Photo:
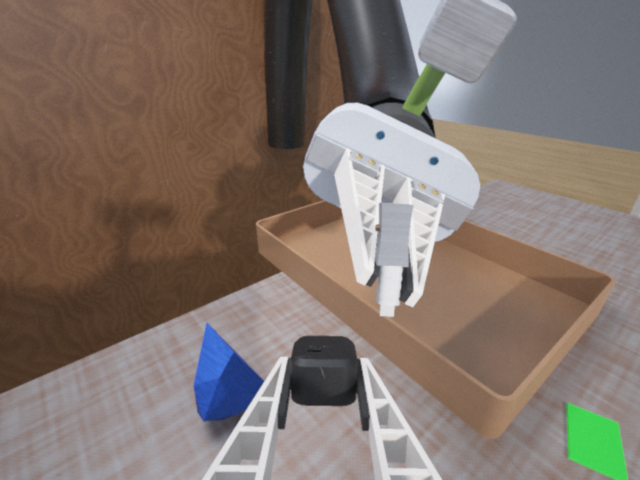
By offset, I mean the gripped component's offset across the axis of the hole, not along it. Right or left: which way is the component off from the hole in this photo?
It's off to the right.

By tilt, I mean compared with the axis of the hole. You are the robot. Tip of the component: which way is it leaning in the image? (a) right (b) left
b

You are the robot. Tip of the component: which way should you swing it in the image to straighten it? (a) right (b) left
a
